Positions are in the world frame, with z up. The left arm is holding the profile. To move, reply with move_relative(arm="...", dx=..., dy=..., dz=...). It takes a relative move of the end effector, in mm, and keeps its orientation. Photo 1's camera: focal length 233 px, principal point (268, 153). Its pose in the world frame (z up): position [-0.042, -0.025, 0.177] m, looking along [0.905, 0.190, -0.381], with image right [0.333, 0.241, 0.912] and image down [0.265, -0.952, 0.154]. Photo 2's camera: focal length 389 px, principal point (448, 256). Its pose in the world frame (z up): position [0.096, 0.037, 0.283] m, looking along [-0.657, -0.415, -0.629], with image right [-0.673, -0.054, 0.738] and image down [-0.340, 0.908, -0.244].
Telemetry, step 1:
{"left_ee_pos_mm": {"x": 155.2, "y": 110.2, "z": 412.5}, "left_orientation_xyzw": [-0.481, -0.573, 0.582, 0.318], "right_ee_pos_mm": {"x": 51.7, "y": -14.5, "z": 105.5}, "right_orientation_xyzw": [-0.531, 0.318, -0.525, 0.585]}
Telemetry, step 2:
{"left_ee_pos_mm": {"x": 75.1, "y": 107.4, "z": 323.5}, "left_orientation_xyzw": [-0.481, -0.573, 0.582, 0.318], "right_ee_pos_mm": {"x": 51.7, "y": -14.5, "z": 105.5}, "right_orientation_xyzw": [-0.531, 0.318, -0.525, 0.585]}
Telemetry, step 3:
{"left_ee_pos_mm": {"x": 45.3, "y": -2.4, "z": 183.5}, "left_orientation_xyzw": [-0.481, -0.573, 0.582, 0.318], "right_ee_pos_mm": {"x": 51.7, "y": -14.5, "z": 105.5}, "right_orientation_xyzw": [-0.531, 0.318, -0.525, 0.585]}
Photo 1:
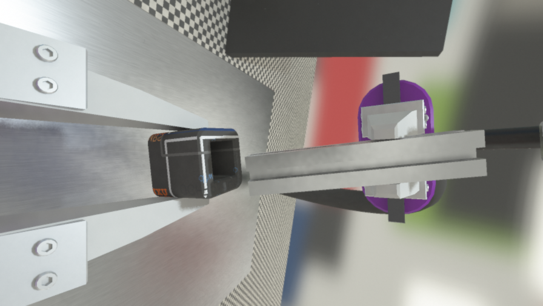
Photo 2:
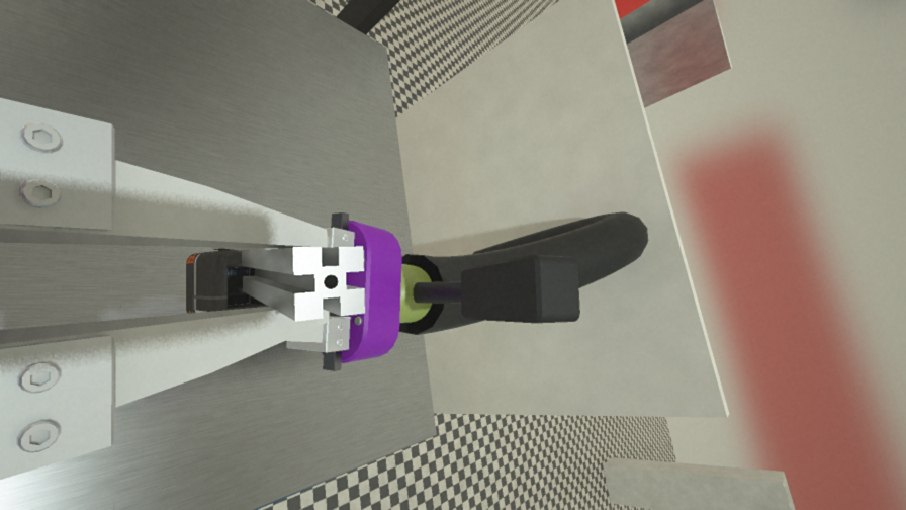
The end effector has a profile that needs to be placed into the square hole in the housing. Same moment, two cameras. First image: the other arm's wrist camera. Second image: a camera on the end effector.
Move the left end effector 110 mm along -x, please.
move_relative(arm="left", dx=-110.0, dy=0.0, dz=0.0)

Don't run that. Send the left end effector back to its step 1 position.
move_relative(arm="left", dx=109.9, dy=112.6, dz=229.0)

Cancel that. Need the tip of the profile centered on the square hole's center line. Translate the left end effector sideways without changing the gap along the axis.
move_relative(arm="left", dx=-2.2, dy=5.8, dz=-1.3)
